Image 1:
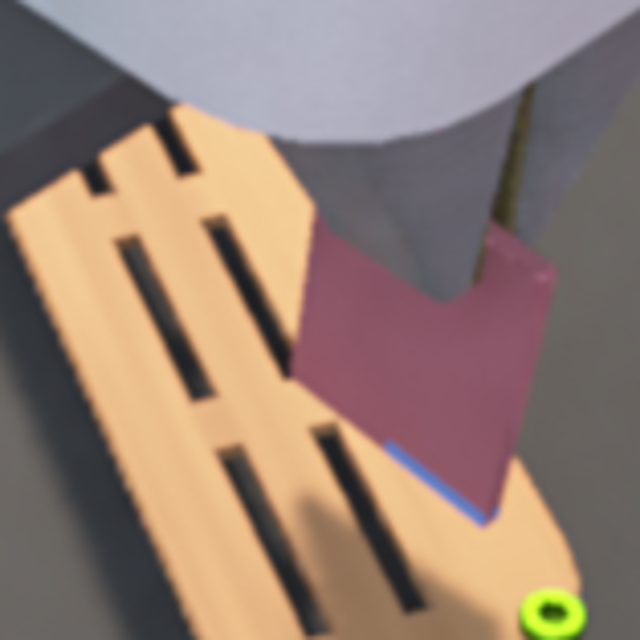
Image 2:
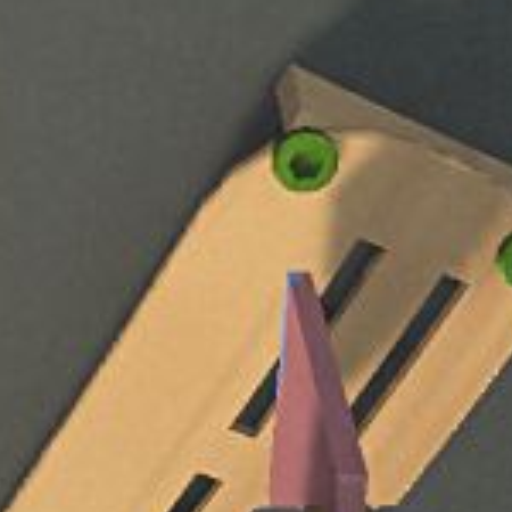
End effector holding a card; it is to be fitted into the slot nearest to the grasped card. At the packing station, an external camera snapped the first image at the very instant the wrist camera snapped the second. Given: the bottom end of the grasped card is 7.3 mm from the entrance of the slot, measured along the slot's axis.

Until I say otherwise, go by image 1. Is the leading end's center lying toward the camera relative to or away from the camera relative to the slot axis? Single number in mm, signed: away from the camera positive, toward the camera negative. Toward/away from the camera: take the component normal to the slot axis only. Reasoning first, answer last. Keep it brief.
Image 1: leading end at (392, 448), slot at (369, 514)
Image 2: leading end at (288, 385), slot at (305, 343)
Let g be the gap along the axis, d the offset away from image 1's camera, and s the offset to the right in image 1
s ≈ 1.4 mm
In image 1 it looks 6.2 mm out along the axis: 0.68 g + 0.73 d = 6.2
In image 2 it looks -2.1 mm across the axis (right is positive): -0.9 d - 0.44 s = -2.1
Solving: g = 7.3 mm, d = 1.6 mm
=> +1.6
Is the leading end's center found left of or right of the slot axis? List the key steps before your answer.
Leading end at (392, 448), slot at (369, 514)
Gap along the axis ≈ 7.3 mm
Pushed straight in, it lands at (386, 503)
Its miss has a component of 15.6 px right
Scale that way ≈ 10.89 px/mm
Offset = 15.6 / 10.89 = 1.4 mm
=> right
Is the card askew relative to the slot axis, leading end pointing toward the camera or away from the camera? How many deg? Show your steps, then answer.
If it were straight, the card would be seen about 44° from end-on
It's seen about 41° from end-on
Its back end leans 44 - 41 = 3° toward the camera, so its leading end points away from the camera
=> 3° away
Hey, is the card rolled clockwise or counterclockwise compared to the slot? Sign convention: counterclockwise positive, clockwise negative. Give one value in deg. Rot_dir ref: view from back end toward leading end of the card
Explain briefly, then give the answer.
Across its leading end, its midline runs from (297, 374) to (490, 525)
Matched to the slot, that would run from (345, 353) to (441, 548)
So it's rolled about 25° counterclockwise
=> +25
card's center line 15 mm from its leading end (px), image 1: (412, 335)
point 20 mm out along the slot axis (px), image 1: (385, 358)
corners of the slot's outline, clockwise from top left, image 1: (305, 426), (336, 419), (436, 608), (404, 616)
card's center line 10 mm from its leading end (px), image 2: (301, 445)
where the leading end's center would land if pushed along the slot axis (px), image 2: (282, 342)
